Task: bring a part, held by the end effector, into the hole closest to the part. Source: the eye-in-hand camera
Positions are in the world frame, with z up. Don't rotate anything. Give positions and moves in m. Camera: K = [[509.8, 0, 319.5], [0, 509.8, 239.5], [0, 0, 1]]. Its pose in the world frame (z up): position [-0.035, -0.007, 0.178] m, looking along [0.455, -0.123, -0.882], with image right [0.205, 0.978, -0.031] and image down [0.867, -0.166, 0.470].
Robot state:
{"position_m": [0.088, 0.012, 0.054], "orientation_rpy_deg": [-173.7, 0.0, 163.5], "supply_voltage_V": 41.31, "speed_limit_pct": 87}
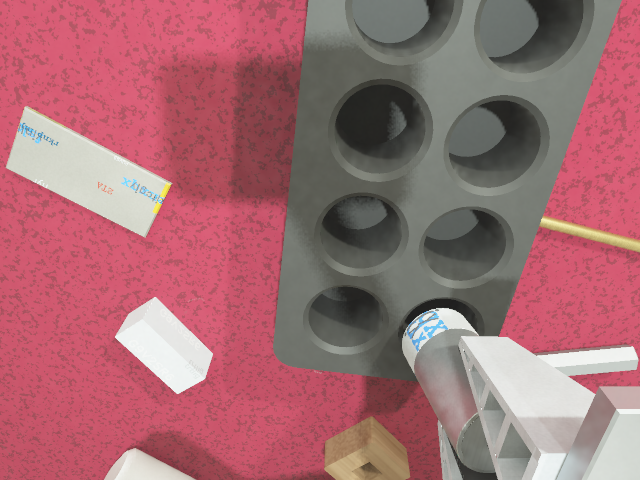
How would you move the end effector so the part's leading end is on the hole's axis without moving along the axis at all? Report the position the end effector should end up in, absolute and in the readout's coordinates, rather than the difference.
[0.089, 0.015, 0.054]
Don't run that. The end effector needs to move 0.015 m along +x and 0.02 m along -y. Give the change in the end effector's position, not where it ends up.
[0.015, -0.020, 0.000]
